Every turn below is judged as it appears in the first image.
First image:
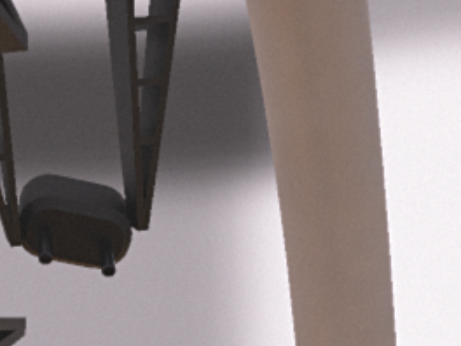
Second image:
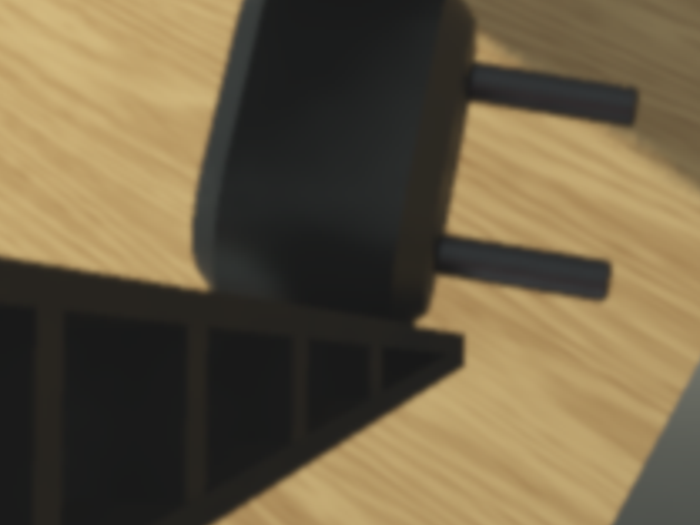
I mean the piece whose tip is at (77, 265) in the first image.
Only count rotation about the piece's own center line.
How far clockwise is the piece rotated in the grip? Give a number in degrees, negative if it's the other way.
16.0

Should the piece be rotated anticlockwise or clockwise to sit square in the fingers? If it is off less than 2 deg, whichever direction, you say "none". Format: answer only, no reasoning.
Anticlockwise
